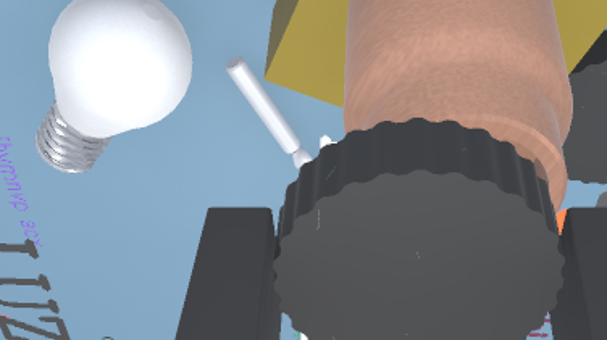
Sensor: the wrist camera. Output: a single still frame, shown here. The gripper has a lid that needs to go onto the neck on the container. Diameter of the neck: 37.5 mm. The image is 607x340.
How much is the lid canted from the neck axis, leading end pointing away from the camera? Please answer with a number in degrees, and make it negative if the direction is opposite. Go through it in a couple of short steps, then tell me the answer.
If it were straight, the lid would be seen about 48° from end-on
It's seen about 42° from end-on
Its back end leans 48 - 42 = 6° toward the camera, so its leading end points away from the camera
Answer: 6

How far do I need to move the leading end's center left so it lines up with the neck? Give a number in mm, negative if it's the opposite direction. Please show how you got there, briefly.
Leading end at [416, 231], neck at [463, 195]
Gap along the axis ≈ 15.7 mm
Pushed straight on, it lands at [413, 165]
Its miss has a component of 47.7 px left
Scale that way ≈ 5.63 px/mm
Offset = 47.7 / 5.63 = 8.5 mm
Answer: -8.5

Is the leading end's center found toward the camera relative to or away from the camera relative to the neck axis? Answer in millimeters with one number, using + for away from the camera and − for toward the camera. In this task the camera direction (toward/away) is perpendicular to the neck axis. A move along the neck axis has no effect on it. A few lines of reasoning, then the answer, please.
Leading end at [416, 231], neck at [463, 195]
Gap along the axis ≈ 15.7 mm
Pushed straight on, it lands at [413, 165]
Its miss has a component of 34.0 px toward the camera
Scale that way ≈ 4.0 px/mm
Offset = 34.0 / 4.0 = 8.5 mm
Answer: -8.5
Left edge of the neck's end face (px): [365, 202]
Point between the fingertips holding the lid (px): [417, 254]
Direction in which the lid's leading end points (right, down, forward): [0.00, -0.72, 0.69]
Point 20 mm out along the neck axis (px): [470, 281]
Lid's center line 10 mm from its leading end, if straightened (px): [417, 279]
